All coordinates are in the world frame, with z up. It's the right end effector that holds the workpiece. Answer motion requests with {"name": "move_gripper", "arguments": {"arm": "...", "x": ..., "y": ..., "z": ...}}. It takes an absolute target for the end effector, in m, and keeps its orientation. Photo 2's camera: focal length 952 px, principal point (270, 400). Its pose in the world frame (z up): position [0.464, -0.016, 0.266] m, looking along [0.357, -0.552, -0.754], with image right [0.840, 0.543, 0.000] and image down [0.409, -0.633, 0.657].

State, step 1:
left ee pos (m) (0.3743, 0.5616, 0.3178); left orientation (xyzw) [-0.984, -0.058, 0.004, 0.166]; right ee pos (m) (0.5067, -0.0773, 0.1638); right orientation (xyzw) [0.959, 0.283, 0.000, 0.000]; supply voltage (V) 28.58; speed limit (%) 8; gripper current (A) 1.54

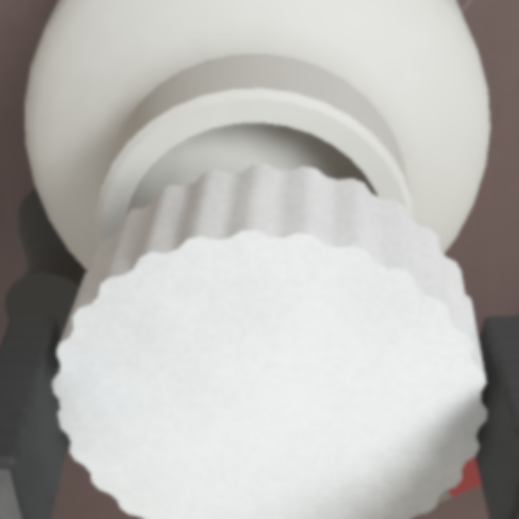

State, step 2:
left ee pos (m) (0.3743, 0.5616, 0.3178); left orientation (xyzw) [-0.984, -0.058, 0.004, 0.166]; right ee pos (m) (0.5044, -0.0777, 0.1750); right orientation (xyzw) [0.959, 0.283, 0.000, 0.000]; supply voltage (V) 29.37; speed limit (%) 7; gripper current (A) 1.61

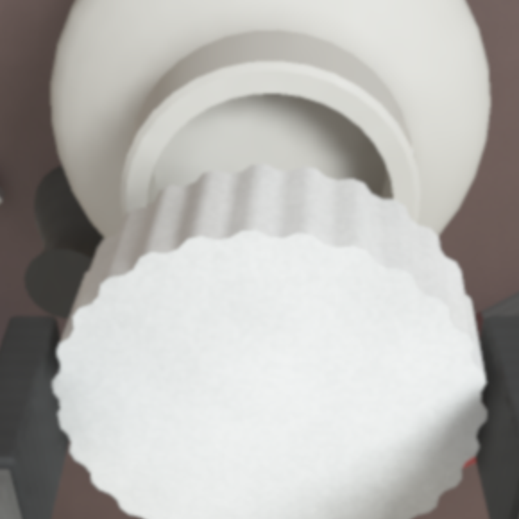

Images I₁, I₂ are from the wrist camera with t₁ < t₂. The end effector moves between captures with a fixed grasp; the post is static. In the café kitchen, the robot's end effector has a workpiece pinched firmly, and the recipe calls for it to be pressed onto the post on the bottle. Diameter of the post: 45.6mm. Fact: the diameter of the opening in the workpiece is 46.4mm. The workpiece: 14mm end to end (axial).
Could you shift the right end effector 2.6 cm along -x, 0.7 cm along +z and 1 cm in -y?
{"name": "move_gripper", "arguments": {"arm": "right", "x": 0.4784, "y": -0.0877, "z": 0.1820}}
